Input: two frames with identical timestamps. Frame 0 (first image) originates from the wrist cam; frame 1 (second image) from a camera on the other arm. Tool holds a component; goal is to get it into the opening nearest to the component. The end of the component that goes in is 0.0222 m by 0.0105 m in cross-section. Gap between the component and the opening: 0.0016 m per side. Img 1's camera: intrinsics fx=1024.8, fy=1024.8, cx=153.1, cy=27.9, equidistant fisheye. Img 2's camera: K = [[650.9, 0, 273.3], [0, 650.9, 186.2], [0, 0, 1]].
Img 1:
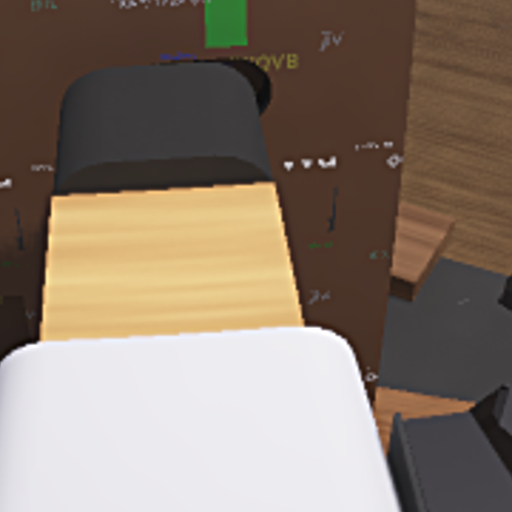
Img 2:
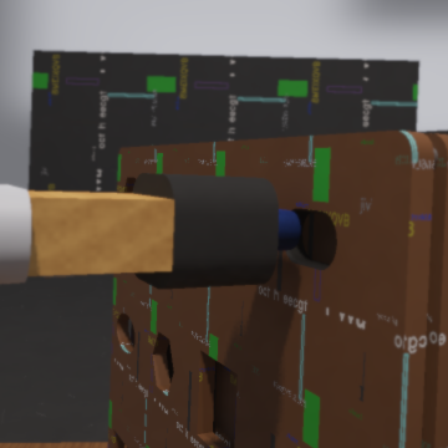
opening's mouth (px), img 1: (199, 95)
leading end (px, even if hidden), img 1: (157, 101)
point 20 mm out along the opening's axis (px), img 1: (207, 159)
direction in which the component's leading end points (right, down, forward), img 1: [-0.03, -0.47, 0.88]
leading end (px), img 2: (280, 228)
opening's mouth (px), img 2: (308, 238)
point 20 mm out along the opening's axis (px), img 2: (239, 239)
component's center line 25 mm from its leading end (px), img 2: (193, 228)
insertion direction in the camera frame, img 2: [0.87, 0.03, 0.48]
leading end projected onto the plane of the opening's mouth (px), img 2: (293, 228)
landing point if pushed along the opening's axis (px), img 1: (157, 89)
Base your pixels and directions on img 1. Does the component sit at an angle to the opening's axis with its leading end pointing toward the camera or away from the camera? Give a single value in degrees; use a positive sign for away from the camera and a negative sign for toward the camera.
0
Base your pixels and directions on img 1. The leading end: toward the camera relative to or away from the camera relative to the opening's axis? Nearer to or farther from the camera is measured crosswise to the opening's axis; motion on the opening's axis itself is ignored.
toward
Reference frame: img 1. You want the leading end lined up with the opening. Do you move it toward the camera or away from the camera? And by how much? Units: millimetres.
away, 2.2 mm
